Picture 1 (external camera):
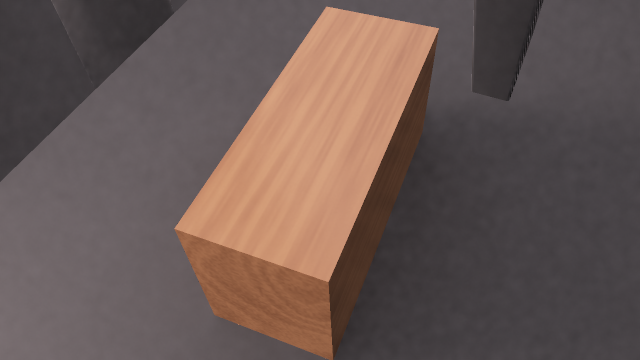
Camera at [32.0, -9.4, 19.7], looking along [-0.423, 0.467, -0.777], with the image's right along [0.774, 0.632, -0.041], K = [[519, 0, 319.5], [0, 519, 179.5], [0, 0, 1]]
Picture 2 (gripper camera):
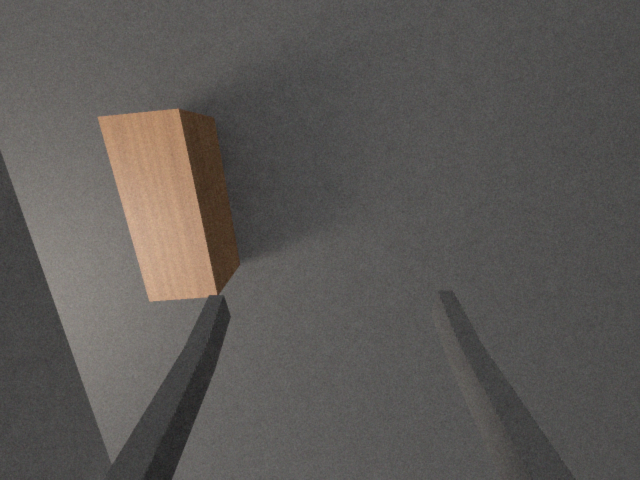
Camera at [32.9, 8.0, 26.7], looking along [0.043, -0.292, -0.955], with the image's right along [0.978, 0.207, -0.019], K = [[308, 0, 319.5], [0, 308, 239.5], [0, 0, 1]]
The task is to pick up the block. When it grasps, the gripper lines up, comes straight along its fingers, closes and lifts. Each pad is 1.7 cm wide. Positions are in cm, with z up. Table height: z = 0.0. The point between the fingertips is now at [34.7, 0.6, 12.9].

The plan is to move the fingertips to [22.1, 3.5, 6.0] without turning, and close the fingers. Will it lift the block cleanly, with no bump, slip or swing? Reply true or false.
true

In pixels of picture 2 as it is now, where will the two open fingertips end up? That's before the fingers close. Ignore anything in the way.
[79, 181] and [231, 177]

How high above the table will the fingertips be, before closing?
6.0 cm
